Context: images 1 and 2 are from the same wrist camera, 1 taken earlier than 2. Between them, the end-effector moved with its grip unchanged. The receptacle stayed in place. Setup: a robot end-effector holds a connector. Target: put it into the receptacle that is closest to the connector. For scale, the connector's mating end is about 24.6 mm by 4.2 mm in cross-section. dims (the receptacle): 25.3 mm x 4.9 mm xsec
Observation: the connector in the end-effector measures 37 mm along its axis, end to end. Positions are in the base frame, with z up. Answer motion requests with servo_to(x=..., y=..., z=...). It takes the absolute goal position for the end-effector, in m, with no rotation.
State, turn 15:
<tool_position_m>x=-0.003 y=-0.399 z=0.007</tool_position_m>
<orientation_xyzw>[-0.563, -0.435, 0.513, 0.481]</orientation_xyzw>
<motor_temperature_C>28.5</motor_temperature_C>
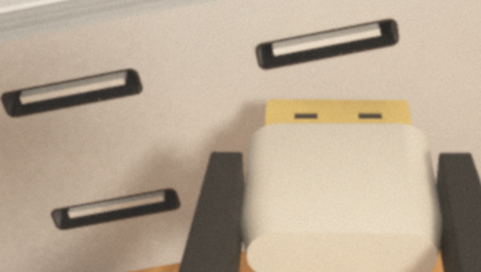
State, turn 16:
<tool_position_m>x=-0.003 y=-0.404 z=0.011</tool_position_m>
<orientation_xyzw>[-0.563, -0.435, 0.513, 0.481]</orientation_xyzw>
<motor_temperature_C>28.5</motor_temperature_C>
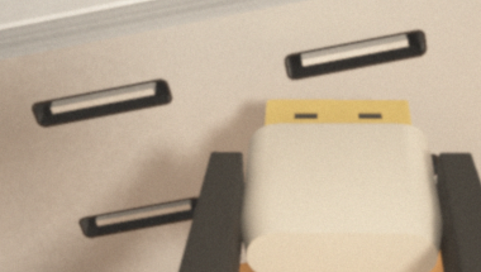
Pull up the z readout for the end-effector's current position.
0.011
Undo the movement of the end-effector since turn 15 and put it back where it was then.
servo_to(x=-0.003, y=-0.399, z=0.007)
